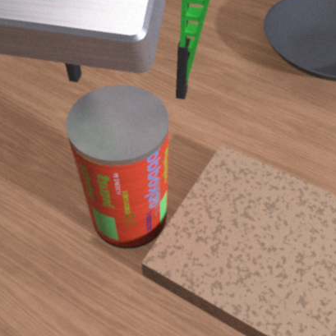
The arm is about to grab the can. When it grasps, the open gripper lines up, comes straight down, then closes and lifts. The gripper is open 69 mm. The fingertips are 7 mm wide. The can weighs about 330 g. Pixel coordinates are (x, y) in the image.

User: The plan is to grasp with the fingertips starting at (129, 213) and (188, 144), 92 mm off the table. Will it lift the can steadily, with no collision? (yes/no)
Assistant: no
